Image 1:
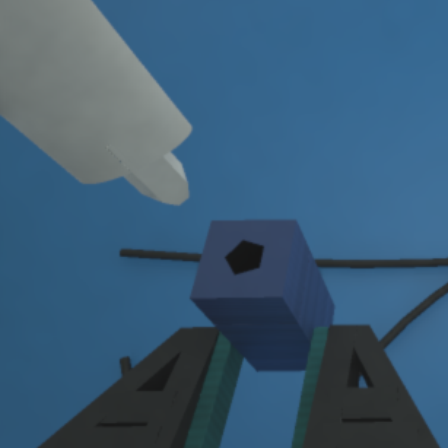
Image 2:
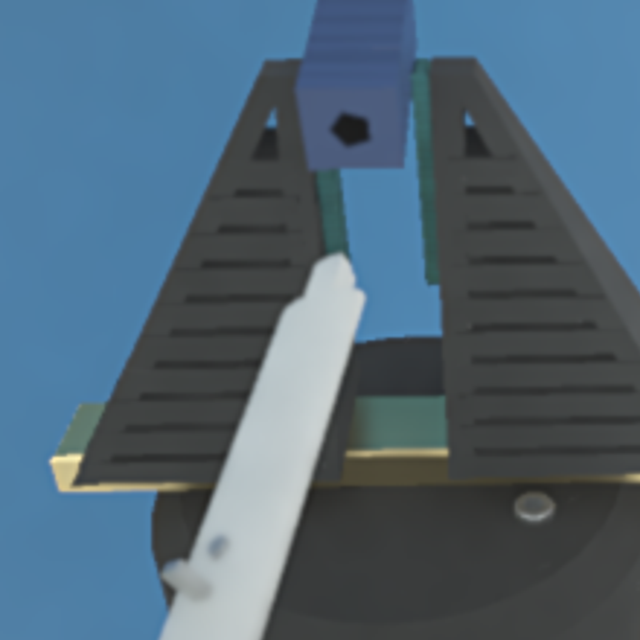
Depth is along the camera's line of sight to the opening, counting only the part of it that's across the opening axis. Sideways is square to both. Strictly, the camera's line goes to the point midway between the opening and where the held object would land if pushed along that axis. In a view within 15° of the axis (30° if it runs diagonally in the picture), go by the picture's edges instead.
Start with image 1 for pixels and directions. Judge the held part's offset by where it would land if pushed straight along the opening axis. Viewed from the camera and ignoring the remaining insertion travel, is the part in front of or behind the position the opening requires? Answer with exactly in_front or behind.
in_front

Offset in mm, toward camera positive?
2.4 mm

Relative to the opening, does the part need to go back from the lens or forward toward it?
Back from the lens, 2.4 mm.

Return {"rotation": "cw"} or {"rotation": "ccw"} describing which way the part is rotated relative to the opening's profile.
{"rotation": "ccw"}

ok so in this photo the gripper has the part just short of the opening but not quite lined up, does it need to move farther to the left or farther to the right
farther to the right

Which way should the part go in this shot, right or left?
It should go right.

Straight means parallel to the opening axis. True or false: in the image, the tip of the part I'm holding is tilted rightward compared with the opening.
True
